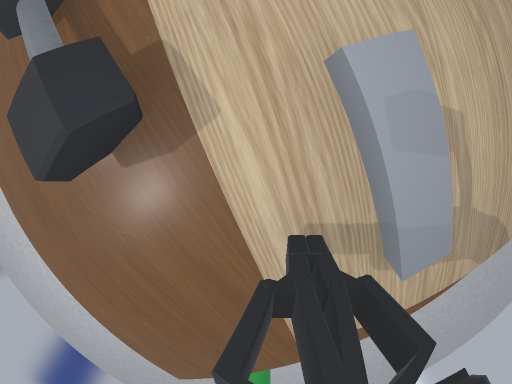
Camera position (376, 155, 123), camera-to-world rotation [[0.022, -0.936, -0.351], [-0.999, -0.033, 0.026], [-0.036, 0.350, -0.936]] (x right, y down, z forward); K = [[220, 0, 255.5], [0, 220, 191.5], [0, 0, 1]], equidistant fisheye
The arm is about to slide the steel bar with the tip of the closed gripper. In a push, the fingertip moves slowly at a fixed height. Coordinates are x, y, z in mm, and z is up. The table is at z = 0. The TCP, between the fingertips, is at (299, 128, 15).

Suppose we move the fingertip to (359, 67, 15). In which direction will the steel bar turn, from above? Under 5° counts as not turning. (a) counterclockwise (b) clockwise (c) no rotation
c

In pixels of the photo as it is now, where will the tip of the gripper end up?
(411, 159)

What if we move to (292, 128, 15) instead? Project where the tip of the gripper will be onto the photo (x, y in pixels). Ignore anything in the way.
(302, 259)
